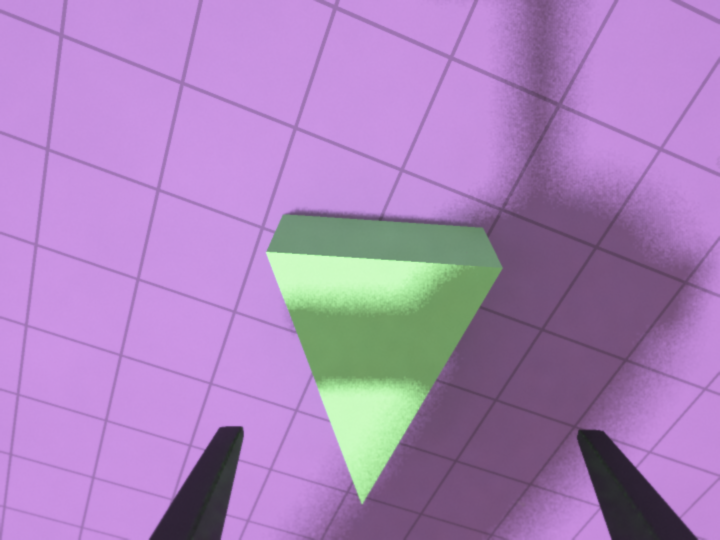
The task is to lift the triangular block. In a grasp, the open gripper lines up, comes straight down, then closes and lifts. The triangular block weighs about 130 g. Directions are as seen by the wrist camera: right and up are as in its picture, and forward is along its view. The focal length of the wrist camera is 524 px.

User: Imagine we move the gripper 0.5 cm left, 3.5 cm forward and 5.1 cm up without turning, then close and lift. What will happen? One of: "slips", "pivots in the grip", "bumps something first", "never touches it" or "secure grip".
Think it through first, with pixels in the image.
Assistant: Open fingertips: (251, 259) and (521, 259)
Their height above the table: 1.7 cm
Way in: clear.
The fingers overlap it by 1.7 cm from their tips.
Width at the pads: 7.3 cm
Once gripped, the pads press on it about 20° from head-on.
Weight: about 130 g
Center of mass: (375, 329), 3.0 cm horizontally from the middle of where it's gripped
The pads can hold that.
Answer: secure grip

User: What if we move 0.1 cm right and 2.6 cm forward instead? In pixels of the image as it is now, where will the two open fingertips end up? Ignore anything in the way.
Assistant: (263, 408) and (548, 410)

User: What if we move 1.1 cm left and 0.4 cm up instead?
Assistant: (204, 417) and (537, 420)
